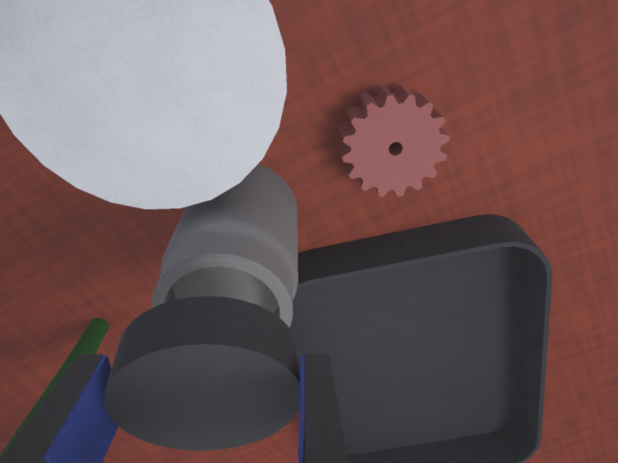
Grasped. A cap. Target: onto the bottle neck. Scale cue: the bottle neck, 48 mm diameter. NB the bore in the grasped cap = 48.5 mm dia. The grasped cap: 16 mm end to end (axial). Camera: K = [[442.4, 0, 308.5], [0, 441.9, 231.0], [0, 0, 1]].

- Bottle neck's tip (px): x=222, y=314
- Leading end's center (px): x=210, y=355
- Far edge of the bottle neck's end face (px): x=212, y=361
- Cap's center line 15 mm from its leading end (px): x=206, y=402
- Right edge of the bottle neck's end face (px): x=287, y=325
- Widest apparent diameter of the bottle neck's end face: 136 px
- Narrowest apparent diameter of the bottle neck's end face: 103 px
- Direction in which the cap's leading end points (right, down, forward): [-0.10, -0.62, 0.78]
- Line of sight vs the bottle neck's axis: 41 deg
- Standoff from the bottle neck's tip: 22 mm
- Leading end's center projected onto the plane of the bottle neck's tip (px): x=221, y=306

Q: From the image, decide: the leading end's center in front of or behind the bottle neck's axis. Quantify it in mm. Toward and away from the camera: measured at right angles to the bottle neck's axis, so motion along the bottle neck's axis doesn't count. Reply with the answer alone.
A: In front, 3 mm

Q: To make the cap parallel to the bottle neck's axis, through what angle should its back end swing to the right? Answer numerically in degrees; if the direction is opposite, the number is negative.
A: -6

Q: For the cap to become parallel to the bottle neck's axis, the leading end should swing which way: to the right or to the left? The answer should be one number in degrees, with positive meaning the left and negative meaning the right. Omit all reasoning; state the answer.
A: -6

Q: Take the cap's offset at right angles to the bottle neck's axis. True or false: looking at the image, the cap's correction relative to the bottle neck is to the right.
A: True

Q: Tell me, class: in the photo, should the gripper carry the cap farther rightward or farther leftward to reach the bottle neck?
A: It should carry it farther rightward.

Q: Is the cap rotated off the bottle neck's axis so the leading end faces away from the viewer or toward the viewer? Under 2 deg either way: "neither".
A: Toward
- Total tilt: 9 deg
